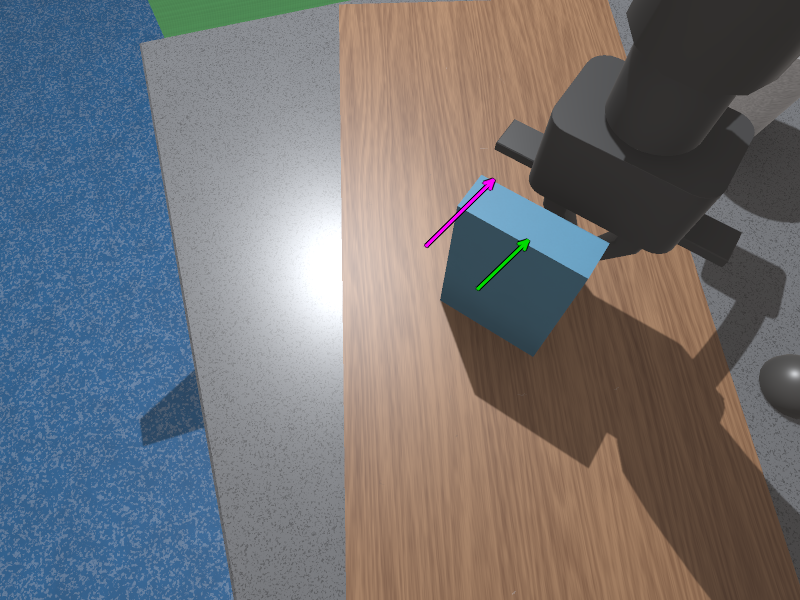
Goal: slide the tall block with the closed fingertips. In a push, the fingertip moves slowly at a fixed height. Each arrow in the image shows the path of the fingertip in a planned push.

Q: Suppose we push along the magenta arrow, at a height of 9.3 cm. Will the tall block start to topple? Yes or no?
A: Yes
